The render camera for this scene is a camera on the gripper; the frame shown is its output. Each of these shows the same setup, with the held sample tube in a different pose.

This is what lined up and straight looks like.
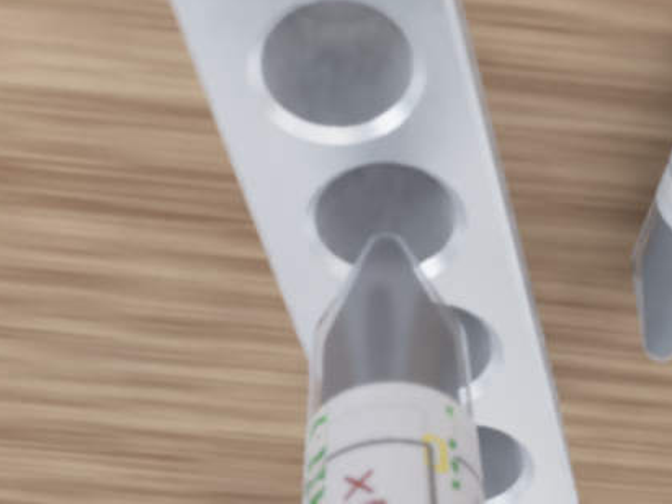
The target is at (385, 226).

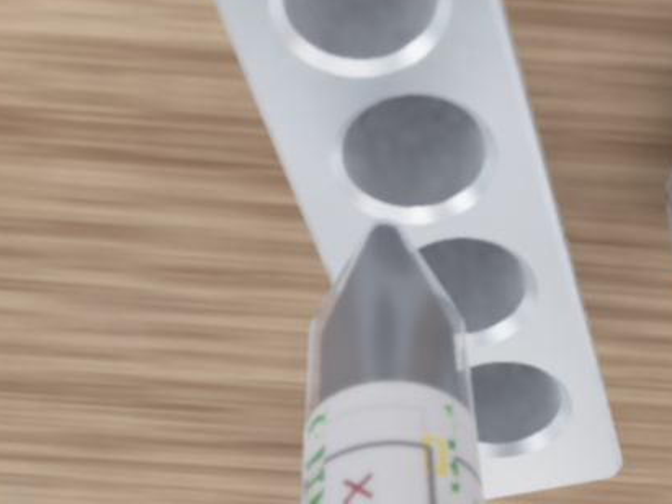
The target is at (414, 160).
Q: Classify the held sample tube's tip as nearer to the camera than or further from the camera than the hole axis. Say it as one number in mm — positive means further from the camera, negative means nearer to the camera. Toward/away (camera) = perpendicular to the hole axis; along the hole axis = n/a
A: +7.4

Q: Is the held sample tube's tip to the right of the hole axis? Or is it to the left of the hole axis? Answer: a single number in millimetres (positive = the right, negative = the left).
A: -4.8

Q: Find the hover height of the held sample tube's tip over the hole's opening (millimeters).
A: 5.9 mm

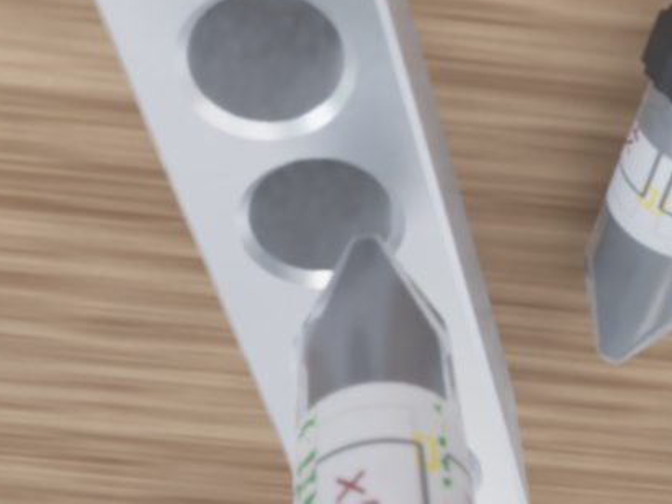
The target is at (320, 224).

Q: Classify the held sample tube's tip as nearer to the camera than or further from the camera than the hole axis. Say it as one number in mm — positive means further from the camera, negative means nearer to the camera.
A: +3.5

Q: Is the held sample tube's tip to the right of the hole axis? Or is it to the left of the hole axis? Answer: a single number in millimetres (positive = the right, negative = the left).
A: +6.6

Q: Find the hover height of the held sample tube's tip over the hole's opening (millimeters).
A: 0.3 mm

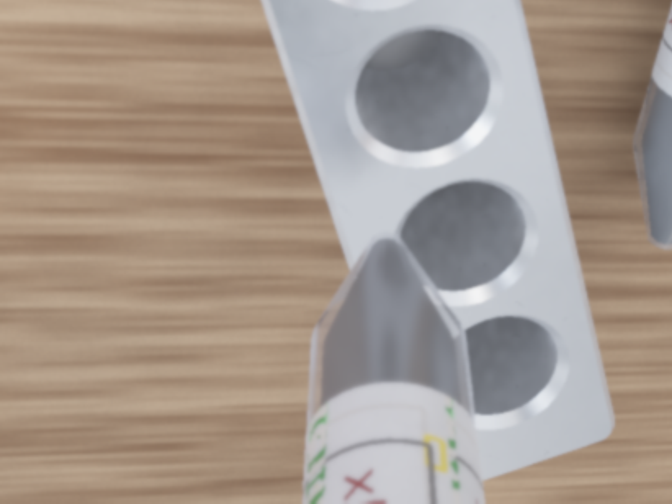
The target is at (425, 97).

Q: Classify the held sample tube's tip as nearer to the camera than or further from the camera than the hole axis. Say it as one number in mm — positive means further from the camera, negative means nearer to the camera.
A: +12.9

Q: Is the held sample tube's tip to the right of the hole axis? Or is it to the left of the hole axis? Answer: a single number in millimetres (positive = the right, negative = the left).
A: -12.8

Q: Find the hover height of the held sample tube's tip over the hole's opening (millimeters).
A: 12.3 mm

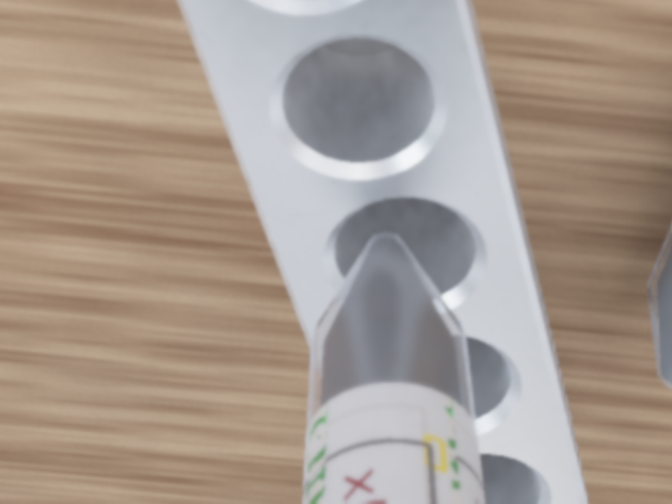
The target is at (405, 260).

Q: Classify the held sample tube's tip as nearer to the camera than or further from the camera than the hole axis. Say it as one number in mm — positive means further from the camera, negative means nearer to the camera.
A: -5.0

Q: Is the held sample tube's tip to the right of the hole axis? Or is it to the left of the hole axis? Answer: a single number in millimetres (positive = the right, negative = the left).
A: -2.7

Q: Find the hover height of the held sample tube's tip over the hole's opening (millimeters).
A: 2.1 mm
